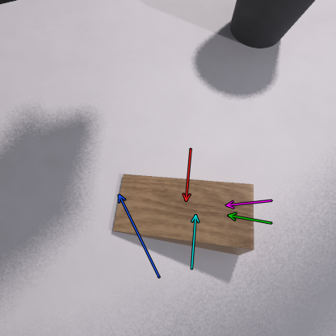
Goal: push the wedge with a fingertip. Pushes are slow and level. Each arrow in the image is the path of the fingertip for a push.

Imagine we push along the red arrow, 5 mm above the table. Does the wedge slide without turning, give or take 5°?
No
